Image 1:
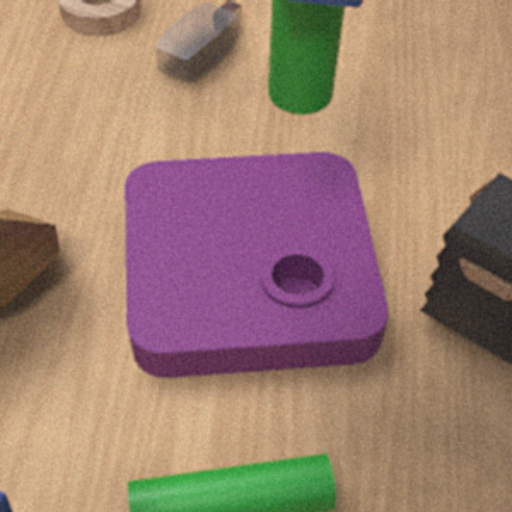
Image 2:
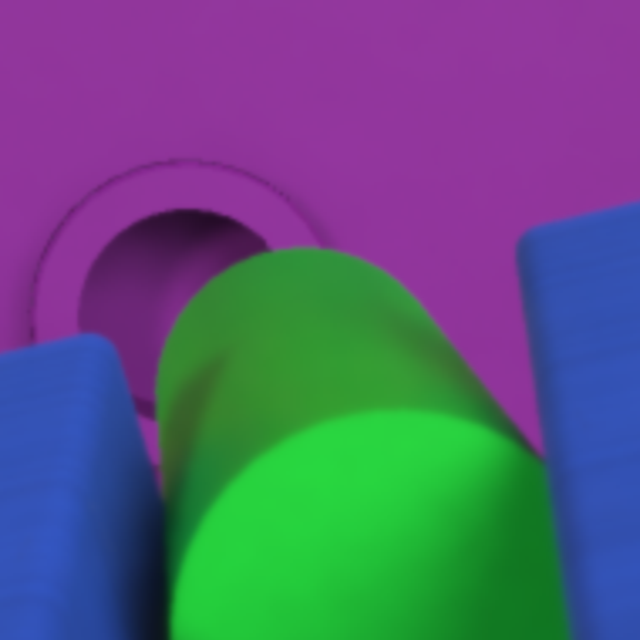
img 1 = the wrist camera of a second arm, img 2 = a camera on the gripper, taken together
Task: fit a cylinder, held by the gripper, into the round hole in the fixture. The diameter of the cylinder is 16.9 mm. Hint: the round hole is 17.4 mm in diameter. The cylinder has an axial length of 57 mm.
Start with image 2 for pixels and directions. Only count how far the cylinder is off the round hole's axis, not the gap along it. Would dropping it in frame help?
Yes
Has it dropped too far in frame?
No
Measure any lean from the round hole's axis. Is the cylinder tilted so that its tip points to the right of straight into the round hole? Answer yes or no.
yes
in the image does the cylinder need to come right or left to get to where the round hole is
left
